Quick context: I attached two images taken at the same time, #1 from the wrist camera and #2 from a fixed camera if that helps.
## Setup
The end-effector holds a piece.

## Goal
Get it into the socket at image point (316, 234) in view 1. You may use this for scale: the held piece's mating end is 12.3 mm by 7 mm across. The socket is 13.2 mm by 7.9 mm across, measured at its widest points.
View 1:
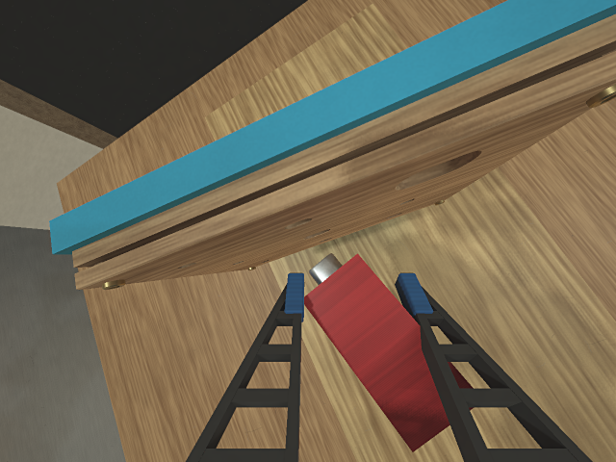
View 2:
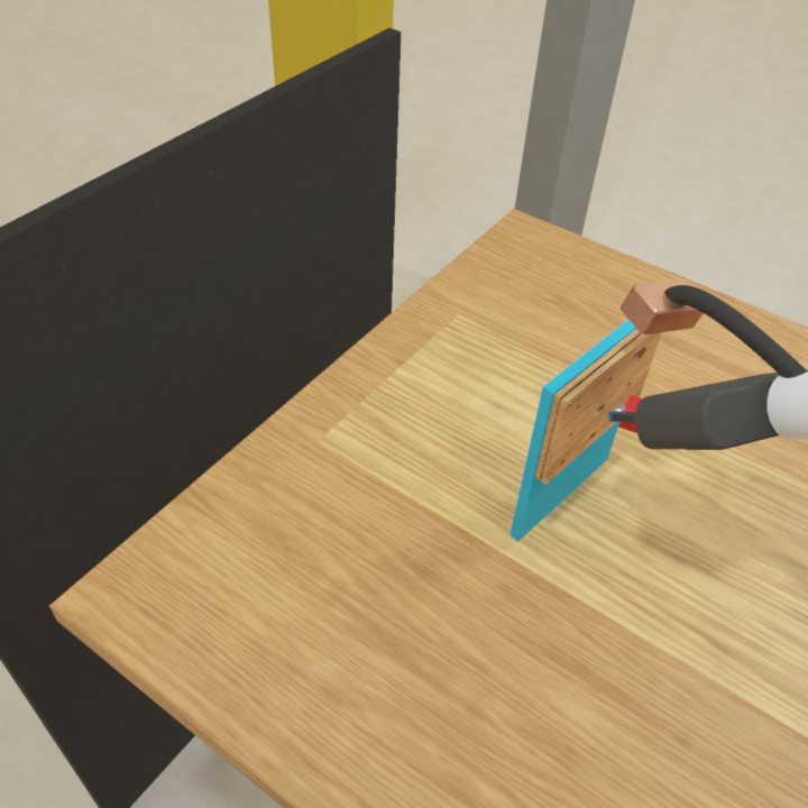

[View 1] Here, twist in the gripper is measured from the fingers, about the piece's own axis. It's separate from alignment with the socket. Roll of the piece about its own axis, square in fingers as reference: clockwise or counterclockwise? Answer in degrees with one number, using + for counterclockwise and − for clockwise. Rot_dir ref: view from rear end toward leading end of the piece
14
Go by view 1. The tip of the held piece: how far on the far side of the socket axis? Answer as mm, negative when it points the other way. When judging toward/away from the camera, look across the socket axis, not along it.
-11.4
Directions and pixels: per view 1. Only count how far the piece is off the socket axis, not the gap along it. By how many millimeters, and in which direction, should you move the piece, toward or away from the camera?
11.4 mm away from the camera
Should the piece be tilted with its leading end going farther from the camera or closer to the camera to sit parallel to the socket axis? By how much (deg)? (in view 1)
3° closer
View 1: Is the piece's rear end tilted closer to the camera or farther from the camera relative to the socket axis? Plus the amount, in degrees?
3° closer
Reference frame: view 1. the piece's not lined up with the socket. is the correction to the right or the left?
to the right
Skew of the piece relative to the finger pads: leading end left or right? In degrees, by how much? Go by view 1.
38° left
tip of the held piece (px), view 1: x=319, y=262
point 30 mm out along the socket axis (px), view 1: x=338, y=298
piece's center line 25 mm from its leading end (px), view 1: x=362, y=315
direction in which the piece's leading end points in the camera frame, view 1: [-0.62, -0.75, 0.23]
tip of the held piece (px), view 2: x=616, y=408
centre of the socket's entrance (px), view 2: x=600, y=409
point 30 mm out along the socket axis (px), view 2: x=631, y=428
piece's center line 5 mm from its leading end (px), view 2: x=622, y=410
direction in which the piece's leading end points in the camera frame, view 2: [-0.91, -0.32, 0.26]
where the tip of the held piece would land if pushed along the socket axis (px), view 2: x=602, y=399
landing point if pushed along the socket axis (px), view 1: x=309, y=232
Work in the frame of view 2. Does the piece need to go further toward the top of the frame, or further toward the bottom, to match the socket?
Further toward the bottom
